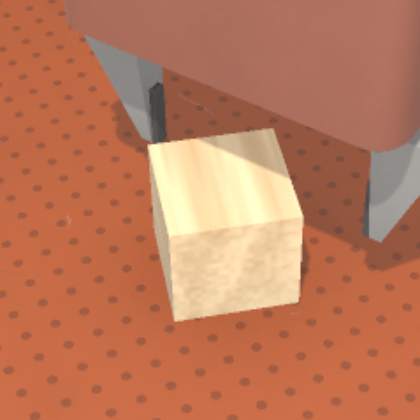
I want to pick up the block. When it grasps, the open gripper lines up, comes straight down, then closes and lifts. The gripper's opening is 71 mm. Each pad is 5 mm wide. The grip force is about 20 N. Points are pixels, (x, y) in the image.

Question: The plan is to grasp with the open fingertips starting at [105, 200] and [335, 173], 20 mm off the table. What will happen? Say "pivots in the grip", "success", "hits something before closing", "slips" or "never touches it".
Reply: success
